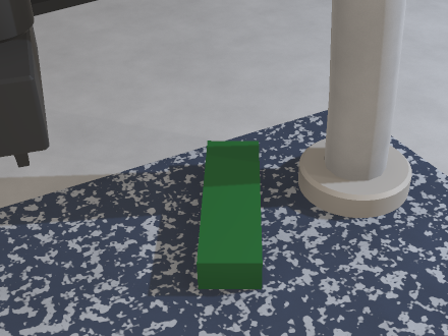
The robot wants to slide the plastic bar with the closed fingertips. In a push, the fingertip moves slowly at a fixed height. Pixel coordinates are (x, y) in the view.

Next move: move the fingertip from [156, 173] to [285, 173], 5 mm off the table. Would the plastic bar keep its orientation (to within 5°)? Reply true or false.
false
